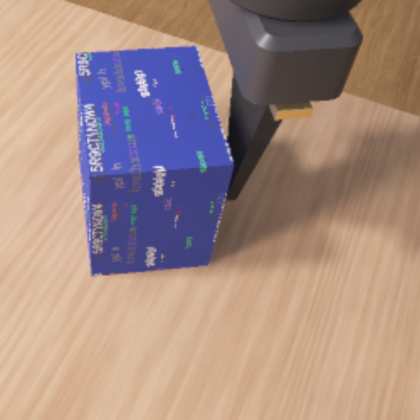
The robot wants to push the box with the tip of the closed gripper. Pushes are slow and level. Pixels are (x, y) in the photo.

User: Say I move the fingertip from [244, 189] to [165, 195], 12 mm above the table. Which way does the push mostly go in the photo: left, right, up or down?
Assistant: left

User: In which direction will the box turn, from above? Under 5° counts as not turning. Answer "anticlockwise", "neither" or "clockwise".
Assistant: neither
